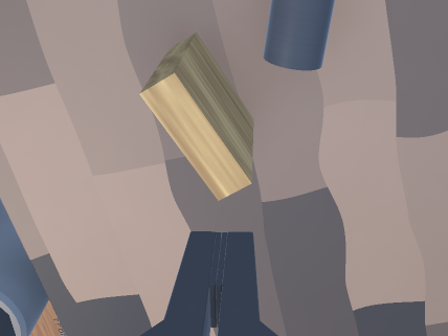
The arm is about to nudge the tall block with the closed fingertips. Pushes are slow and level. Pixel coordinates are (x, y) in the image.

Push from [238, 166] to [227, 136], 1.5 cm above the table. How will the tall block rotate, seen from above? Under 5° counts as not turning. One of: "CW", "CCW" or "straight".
straight
